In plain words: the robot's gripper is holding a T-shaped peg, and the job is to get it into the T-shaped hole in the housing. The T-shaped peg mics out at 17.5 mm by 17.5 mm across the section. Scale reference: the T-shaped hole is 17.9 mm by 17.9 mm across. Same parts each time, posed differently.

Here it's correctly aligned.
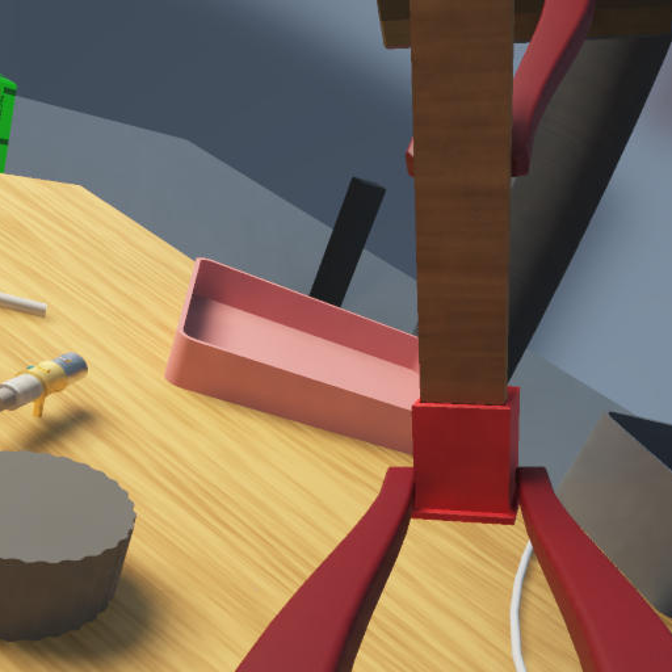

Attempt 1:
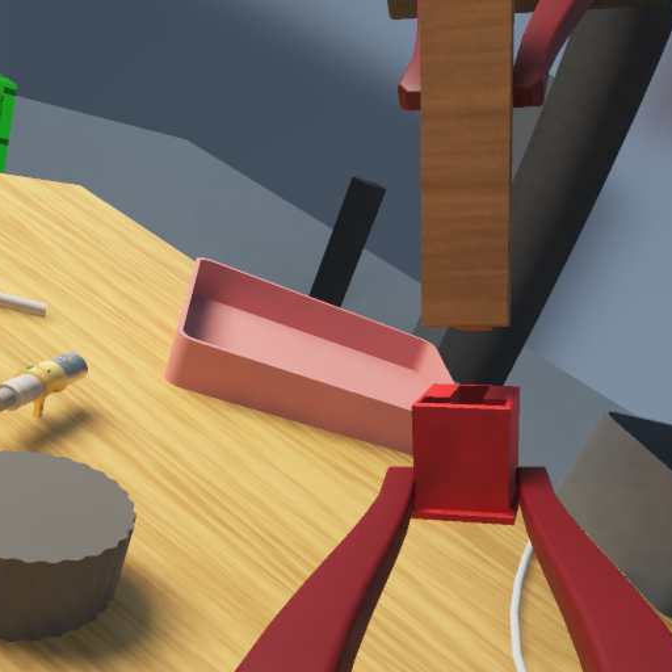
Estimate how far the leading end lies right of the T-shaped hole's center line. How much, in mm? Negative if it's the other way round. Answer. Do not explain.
0.5
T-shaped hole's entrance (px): [468, 394]

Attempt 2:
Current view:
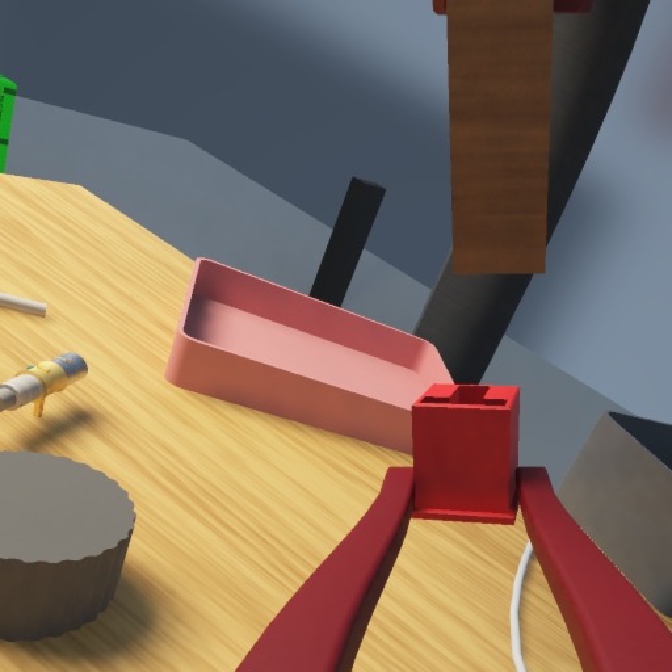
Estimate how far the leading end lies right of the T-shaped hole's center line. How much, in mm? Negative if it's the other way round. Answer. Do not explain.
6.4
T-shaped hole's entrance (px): [468, 394]

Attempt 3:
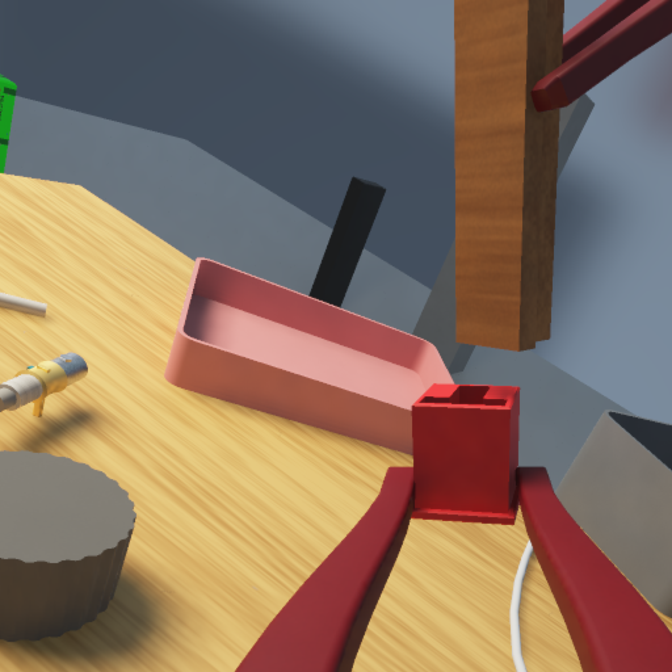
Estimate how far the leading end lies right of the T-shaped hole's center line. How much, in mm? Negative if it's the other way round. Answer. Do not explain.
9.5
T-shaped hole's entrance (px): [468, 394]

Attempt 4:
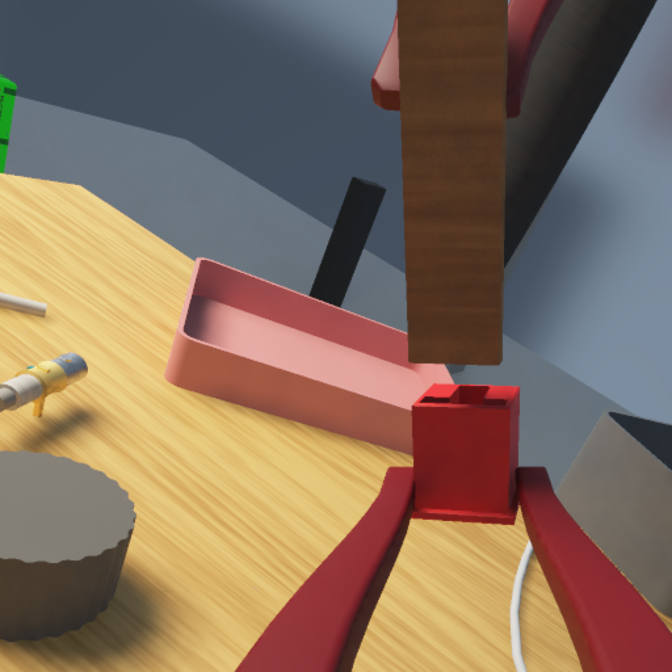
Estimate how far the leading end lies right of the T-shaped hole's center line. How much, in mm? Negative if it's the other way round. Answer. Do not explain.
-1.5
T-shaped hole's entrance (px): [468, 394]

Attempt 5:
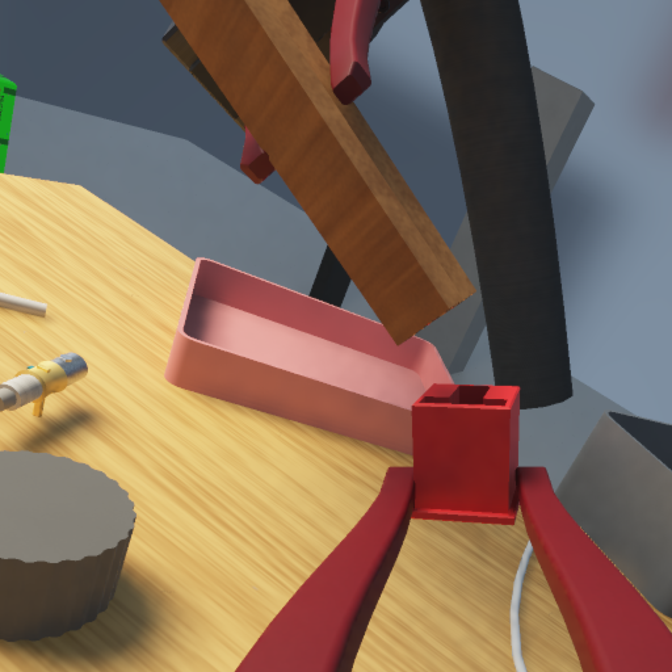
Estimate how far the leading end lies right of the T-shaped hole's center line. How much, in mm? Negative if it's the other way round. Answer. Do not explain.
-4.9
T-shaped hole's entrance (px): [468, 394]

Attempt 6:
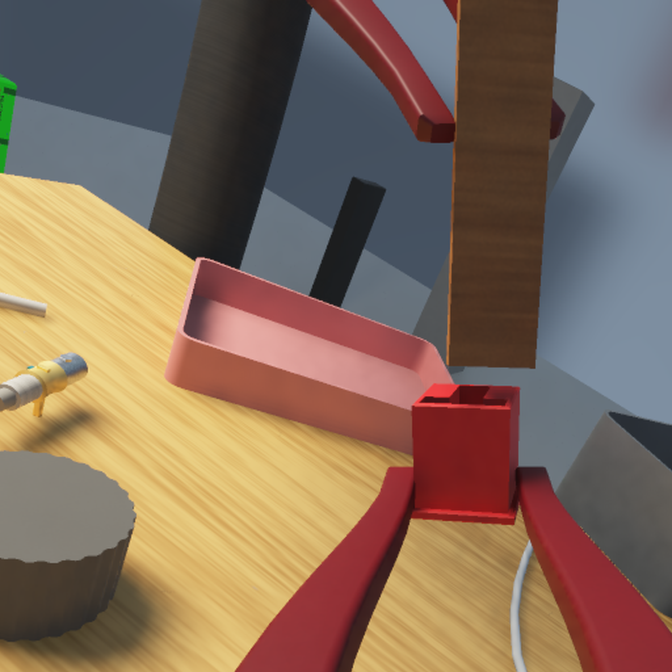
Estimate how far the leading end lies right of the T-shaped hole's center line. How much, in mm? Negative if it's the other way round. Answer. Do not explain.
3.7
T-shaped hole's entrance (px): [468, 394]

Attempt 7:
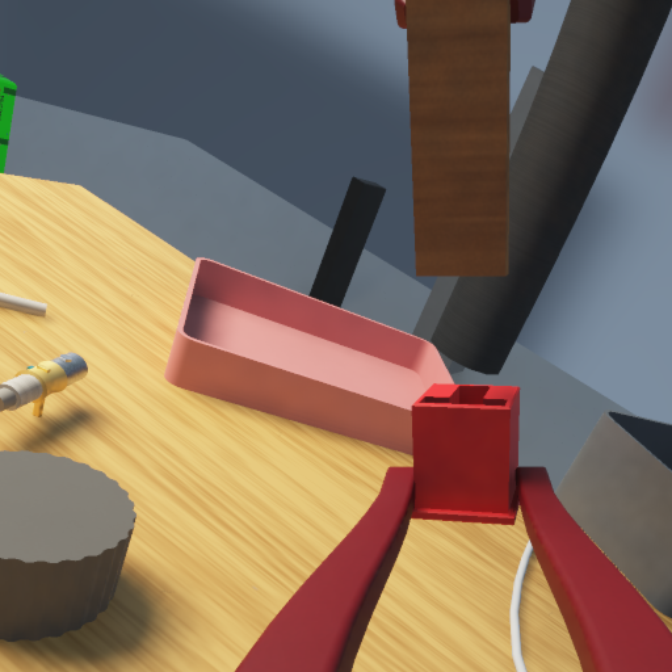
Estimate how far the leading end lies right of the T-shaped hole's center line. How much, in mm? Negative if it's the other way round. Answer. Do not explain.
-0.2
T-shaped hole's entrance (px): [468, 394]
